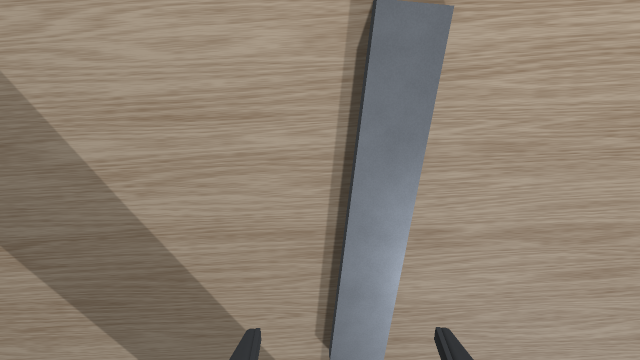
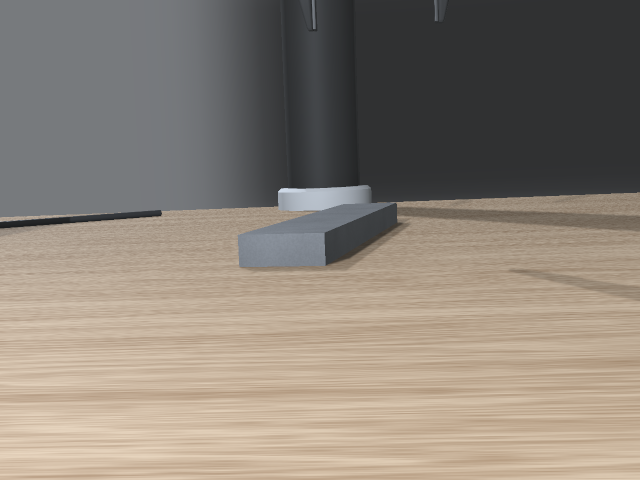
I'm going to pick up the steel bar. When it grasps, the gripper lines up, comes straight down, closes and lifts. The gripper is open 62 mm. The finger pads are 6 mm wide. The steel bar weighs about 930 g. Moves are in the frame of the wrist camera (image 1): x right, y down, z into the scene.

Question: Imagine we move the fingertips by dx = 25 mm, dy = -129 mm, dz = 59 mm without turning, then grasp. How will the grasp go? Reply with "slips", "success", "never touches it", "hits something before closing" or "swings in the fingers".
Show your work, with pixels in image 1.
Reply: Open fingertips: [328, 32] and [452, 32]
Their height above the table: 8 mm
Way in: clear.
The fingers overlap it by 6 mm from their tips.
Width at the pads: 37 mm
Once gripped, the pads press on it head-on.
Weight: about 930 g
Center of mass: [378, 214], 104 mm horizontally from the middle of where it's gripped
That's more twist than the pads can resist.
Answer: swings in the fingers
